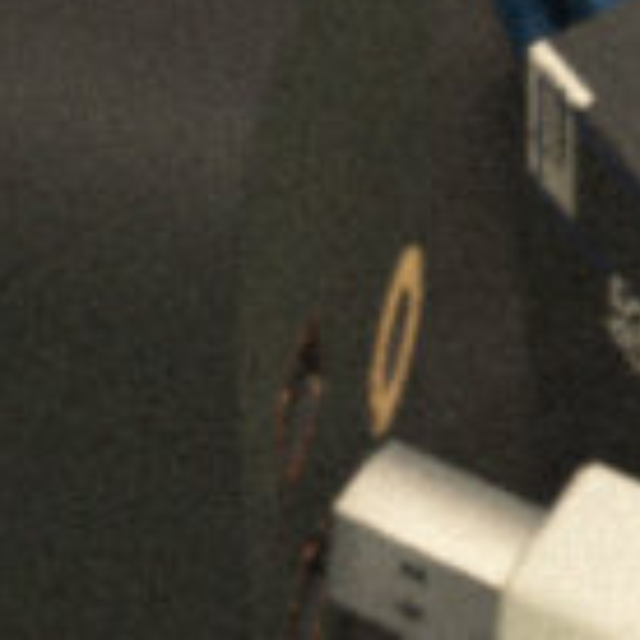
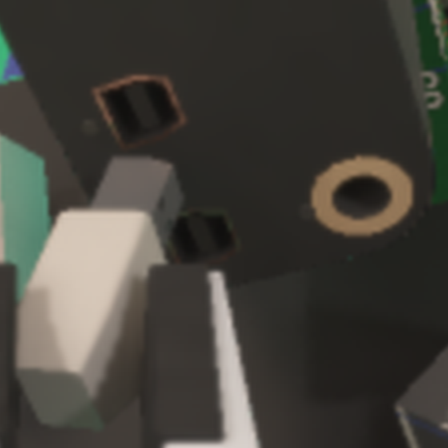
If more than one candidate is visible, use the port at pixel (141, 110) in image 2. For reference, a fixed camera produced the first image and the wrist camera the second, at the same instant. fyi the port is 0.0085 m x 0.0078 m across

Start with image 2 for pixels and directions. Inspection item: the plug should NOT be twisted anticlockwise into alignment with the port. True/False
False
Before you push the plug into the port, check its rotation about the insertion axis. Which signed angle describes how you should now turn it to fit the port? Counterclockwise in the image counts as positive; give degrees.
+7°
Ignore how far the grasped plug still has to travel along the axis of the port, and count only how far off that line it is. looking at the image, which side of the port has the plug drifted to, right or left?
right
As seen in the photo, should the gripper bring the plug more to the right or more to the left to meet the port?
It should bring it more to the left.
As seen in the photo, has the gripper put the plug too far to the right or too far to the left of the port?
It has put it too far to the right.
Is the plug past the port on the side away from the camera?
Yes
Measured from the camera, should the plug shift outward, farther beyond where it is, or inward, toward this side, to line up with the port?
Inward
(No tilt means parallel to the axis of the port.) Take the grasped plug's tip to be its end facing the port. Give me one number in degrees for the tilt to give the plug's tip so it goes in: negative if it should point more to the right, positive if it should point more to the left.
+12°
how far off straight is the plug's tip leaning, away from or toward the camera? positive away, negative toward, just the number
-7°
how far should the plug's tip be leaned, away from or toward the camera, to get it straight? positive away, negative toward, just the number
+7°
